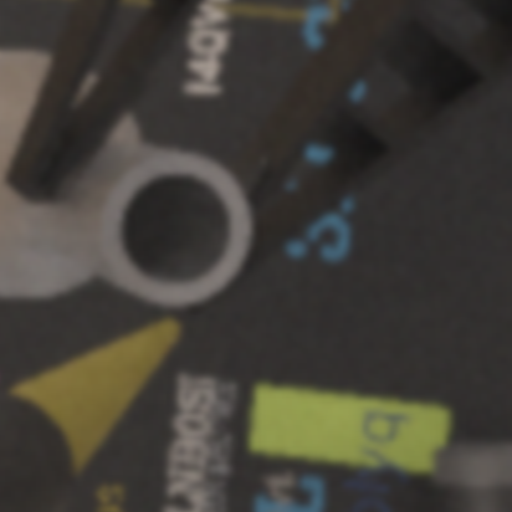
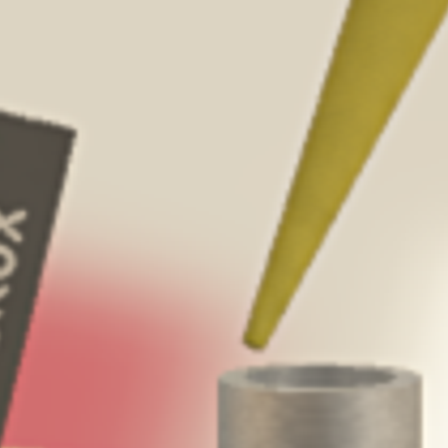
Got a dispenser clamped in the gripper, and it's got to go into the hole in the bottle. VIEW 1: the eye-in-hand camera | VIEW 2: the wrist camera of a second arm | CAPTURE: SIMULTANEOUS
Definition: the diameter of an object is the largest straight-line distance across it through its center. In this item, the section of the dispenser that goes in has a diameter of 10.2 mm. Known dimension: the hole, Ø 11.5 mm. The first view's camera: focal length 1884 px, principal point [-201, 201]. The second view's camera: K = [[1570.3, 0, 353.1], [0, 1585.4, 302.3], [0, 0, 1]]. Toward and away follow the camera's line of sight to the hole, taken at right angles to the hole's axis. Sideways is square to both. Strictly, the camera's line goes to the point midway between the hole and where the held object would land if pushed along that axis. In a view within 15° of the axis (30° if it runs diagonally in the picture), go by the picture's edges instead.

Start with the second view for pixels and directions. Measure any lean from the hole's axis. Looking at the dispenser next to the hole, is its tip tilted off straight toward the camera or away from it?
Its tip is tilted off toward the camera.
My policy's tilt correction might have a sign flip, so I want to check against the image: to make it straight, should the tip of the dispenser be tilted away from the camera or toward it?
The tip should be tilted away from the camera.
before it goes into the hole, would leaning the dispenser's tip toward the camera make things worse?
yes
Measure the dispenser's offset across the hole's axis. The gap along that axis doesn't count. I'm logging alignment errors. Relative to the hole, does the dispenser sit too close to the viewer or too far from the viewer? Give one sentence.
It sits too far from the viewer.
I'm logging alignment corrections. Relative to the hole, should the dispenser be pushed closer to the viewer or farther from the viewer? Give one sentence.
It should be pushed closer to the viewer.
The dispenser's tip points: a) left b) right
a
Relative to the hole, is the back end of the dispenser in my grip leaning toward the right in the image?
Yes
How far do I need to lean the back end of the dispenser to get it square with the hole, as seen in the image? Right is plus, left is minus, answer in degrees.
-22°
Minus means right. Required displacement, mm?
-5 mm
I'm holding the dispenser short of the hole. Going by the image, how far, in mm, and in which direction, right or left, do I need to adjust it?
5 mm, right
